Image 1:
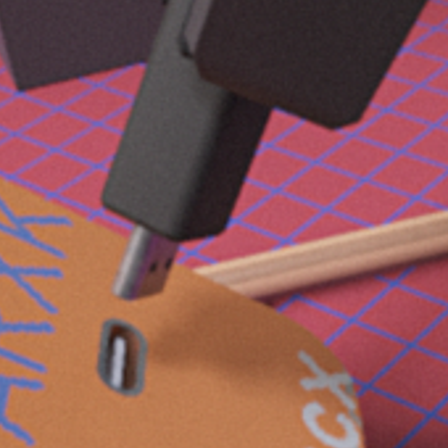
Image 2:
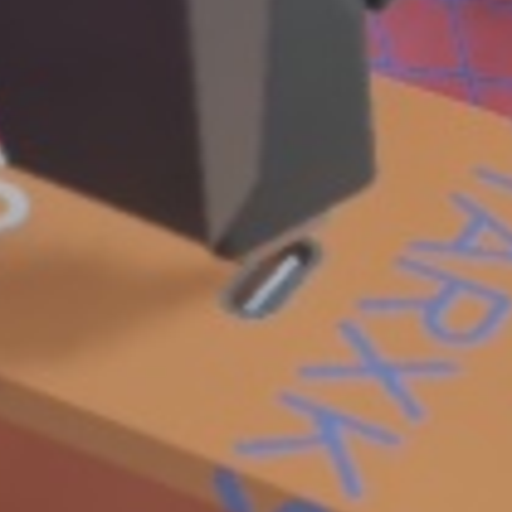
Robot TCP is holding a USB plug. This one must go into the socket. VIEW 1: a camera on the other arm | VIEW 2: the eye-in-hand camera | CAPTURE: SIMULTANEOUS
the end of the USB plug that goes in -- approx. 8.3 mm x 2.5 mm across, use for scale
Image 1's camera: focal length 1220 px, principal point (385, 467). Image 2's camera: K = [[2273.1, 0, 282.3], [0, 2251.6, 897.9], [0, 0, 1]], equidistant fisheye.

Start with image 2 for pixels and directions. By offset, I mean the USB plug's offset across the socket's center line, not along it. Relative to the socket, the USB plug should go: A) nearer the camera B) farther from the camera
B
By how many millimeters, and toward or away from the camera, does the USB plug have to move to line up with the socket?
2.3 mm away from the camera.
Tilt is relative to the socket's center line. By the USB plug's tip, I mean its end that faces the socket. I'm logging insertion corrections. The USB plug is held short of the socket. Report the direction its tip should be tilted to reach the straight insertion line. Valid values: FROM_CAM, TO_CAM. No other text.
TO_CAM
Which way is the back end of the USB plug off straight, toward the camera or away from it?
Toward the camera, by 21°.
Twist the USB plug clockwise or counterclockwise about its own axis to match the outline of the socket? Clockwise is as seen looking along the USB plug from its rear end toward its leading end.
Counterclockwise
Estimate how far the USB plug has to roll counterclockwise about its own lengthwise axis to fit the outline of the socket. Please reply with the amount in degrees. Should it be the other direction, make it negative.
30
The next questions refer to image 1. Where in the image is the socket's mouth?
(122, 356)
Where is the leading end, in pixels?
(136, 293)
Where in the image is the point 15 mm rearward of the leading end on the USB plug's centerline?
(195, 135)
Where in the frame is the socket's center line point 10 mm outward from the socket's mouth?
(174, 280)
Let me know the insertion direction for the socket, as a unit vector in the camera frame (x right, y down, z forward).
[-0.57, 0.62, 0.54]
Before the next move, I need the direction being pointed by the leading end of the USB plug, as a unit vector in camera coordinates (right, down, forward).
[-0.40, 0.86, 0.31]
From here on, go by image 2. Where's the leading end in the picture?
(280, 233)
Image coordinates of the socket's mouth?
(271, 275)
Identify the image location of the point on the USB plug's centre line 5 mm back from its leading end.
(275, 198)
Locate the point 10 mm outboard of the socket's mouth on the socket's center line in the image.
(271, 168)
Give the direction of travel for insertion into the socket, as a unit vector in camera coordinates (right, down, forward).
[0.00, 0.55, 0.83]
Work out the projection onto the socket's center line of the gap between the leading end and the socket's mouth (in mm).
5.9 mm
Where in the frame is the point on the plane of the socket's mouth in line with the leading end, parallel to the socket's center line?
(280, 295)
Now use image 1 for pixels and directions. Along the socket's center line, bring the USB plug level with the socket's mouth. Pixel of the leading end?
(106, 337)
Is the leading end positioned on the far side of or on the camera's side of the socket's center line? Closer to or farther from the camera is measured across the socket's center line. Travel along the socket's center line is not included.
Far side
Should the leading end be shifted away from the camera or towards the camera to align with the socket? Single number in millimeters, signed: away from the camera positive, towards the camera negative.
-1.1
